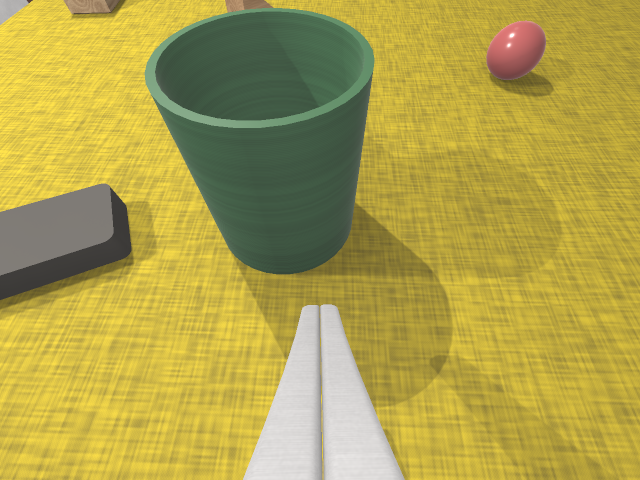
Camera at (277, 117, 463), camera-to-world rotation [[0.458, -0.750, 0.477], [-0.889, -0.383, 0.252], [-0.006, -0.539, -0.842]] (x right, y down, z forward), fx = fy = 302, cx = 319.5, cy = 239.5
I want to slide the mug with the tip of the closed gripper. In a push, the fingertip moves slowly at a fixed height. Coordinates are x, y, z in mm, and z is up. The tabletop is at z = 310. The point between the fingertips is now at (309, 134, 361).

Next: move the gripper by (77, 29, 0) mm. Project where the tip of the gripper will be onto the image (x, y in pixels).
(339, 150)

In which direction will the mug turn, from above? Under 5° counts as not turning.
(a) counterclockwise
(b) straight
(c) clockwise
a

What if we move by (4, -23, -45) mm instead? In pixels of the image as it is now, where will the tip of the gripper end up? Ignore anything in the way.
(368, 357)

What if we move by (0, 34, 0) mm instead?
(240, 270)
